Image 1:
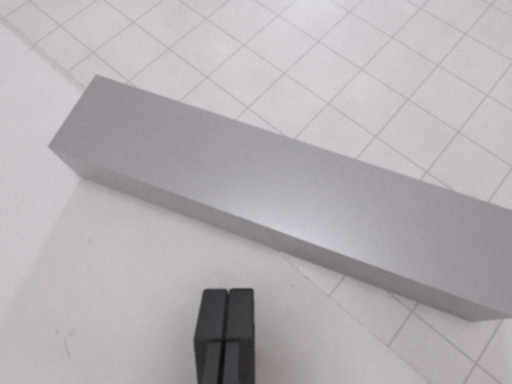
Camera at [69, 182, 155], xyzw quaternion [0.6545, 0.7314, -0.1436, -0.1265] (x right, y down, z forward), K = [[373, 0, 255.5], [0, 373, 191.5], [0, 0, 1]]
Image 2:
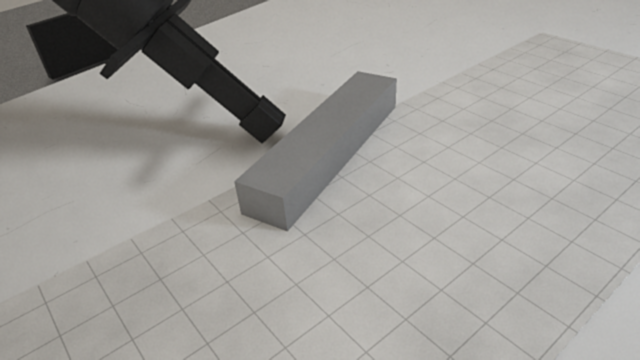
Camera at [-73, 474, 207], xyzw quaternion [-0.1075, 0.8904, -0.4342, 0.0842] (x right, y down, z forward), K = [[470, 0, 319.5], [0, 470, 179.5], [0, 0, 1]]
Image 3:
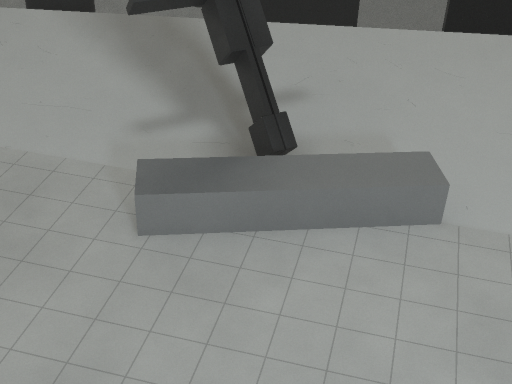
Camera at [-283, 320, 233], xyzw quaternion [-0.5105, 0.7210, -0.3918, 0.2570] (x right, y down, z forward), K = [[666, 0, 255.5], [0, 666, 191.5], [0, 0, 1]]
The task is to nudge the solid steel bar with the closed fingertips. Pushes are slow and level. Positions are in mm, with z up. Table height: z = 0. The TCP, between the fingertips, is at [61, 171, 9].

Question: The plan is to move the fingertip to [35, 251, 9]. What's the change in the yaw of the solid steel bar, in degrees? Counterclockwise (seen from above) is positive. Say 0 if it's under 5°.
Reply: 12

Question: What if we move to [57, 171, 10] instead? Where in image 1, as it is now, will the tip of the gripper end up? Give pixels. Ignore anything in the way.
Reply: [231, 306]

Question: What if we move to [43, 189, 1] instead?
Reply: [283, 278]
